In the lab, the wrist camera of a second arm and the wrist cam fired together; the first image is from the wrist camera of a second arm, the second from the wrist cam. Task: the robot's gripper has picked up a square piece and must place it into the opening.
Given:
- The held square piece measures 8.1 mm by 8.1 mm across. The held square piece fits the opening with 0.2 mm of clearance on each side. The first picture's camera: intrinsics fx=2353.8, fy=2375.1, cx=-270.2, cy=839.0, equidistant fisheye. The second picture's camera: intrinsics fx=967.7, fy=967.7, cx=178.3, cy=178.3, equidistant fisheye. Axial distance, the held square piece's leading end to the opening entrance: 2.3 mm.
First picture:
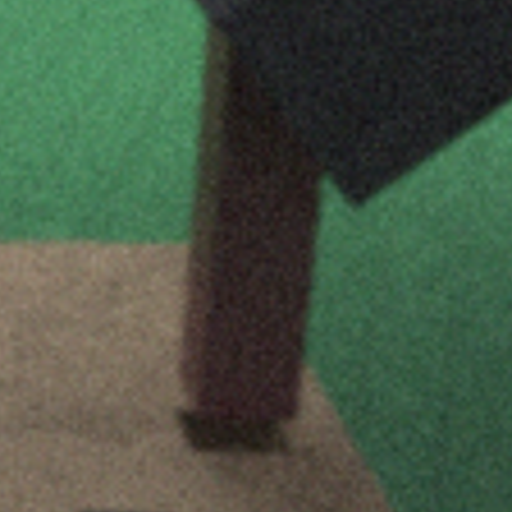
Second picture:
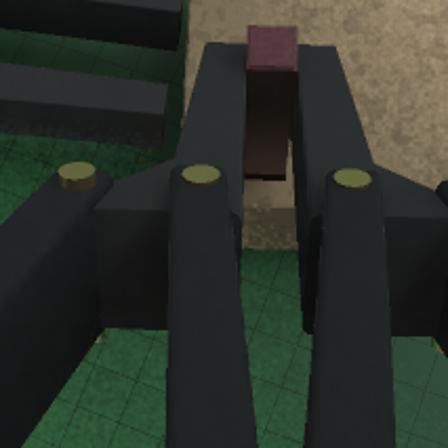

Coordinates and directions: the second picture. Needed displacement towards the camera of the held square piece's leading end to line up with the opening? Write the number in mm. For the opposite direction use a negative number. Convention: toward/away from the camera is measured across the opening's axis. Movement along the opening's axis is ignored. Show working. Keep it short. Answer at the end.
The second picture: leading end at (265, 156), opening at (264, 161)
The first picture: leading end at (236, 403), opening at (233, 430)
Let g be the gap along the axis, d the offset away from the second picture's camera, and s the offset to the right in the second picture
s ≈ 0.0 mm
In the second picture it looks 0.9 mm out along the axis: 0.39 g + 0.92 d = 0.9
In the first picture it looks 2.1 mm out along the axis: 0.92 g - 0.09 d + 0.39 s = 2.1
Solving: g = 2.3 mm, d = 0.0 mm
=> 0.0
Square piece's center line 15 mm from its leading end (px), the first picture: (253, 222)
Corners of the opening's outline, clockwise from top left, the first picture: (172, 408), (273, 410), (296, 454), (191, 452)
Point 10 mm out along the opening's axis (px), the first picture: (245, 312)
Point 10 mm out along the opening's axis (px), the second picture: (266, 140)
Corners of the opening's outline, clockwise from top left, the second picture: (244, 141), (285, 142), (285, 180), (243, 179)
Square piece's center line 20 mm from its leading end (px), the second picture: (268, 113)
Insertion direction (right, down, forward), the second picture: [0.06, 0.37, 0.93]
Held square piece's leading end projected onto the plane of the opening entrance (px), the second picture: (264, 161)
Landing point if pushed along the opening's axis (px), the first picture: (233, 430)
